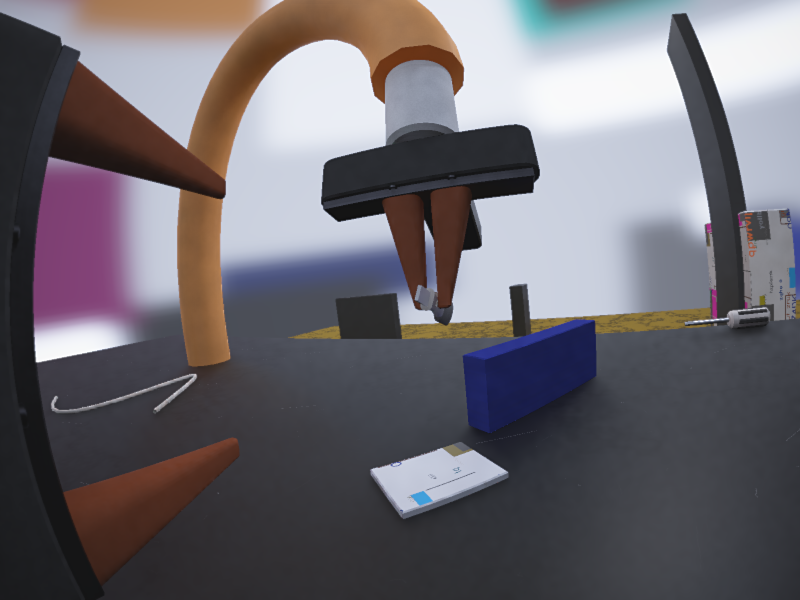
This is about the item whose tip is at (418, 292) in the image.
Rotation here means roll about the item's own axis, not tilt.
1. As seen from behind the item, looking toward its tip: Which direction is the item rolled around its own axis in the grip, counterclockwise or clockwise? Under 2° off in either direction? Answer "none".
Counterclockwise
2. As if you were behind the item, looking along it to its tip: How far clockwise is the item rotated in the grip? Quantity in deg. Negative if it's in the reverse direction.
-17
